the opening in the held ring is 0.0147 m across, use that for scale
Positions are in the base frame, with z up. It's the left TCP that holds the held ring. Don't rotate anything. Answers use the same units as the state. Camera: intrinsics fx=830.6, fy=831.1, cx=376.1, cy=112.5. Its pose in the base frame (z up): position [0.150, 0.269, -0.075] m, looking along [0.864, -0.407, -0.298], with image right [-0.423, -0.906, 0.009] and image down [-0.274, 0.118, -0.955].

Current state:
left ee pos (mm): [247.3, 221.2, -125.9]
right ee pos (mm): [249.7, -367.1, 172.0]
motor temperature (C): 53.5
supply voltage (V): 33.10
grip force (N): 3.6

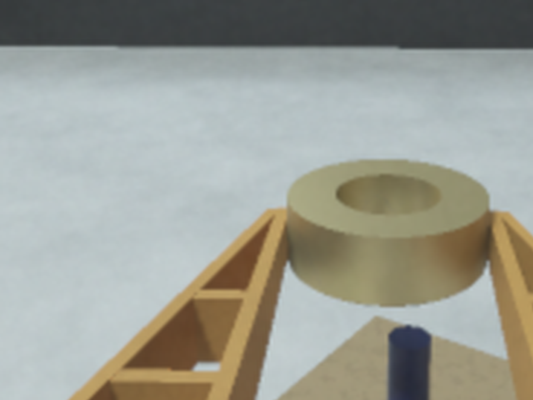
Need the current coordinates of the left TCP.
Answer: [247.3, 221.2, -125.9]
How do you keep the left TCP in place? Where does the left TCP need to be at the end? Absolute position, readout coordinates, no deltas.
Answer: [247.3, 221.2, -125.9]
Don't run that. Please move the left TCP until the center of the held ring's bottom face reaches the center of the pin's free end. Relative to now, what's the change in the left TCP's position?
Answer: [-1.2, -3.3, -13.1]
